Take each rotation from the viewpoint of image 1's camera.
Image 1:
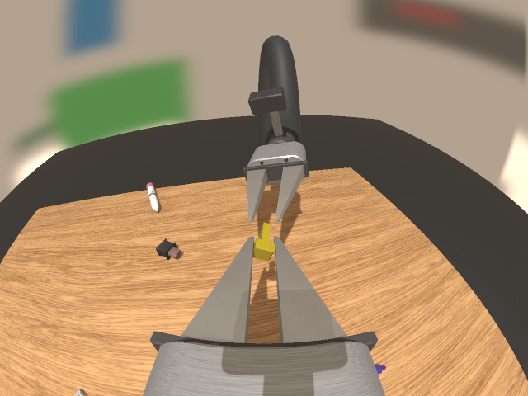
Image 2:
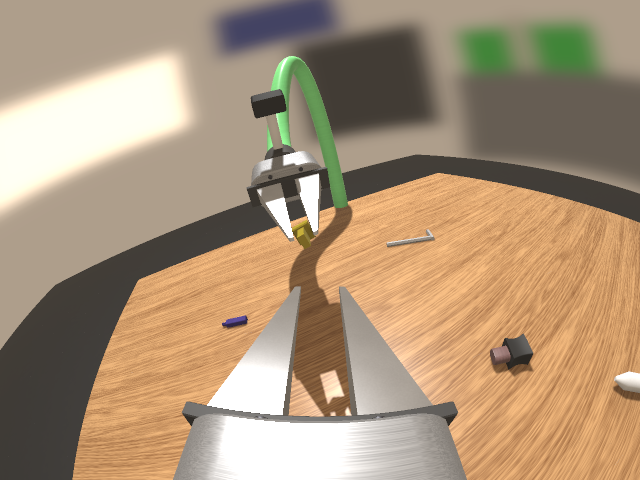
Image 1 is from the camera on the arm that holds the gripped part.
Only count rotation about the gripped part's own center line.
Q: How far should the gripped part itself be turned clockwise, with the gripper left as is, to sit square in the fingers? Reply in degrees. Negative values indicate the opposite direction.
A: -16
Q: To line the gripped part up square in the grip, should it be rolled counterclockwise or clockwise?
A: Counterclockwise
